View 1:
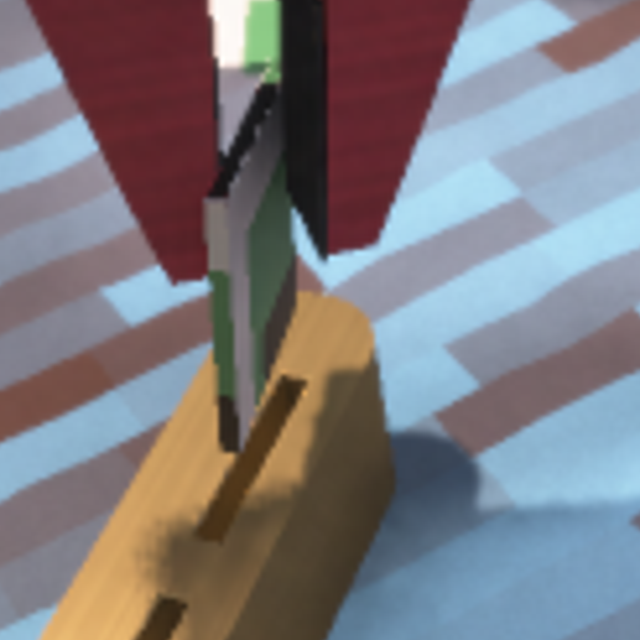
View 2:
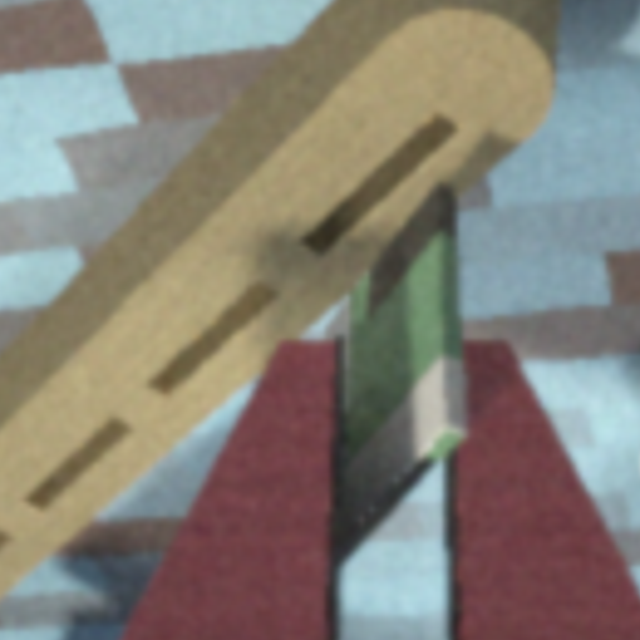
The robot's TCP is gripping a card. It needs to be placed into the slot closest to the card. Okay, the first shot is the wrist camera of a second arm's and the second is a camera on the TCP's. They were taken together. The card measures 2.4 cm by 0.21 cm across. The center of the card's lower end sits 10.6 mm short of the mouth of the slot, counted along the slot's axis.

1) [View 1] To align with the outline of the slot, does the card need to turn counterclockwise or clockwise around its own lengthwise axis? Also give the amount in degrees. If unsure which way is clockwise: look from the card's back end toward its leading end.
clockwise, 8.2 degrees
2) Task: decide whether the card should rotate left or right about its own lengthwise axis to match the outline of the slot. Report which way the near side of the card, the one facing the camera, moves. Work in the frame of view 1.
left
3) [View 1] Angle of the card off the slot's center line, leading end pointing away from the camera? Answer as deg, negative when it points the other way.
-0.9
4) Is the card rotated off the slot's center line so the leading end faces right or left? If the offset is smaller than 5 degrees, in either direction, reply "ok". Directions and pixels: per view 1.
left
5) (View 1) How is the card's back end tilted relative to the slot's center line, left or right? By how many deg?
right, 6.6 degrees
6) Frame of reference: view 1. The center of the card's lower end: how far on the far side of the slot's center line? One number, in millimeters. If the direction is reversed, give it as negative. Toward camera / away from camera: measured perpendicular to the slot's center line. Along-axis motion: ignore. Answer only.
0.2
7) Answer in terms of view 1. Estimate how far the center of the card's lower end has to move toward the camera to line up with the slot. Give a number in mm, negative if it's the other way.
0.2
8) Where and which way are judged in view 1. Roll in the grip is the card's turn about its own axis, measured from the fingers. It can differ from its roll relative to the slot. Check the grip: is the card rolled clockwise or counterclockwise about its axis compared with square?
clockwise
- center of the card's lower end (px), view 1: [260, 377]
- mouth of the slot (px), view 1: [252, 453]
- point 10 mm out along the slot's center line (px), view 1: [238, 387]
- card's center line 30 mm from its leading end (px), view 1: [249, 144]
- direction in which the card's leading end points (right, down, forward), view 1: [0.00, 0.78, 0.63]
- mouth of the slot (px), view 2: [376, 190]
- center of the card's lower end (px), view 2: [387, 259]
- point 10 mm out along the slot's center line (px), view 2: [364, 253]
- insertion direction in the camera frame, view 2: [0.12, -0.70, 0.71]
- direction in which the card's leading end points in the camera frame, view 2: [0.00, -0.70, 0.71]
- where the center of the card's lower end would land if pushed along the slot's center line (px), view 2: [399, 192]
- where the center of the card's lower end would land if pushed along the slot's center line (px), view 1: [274, 447]
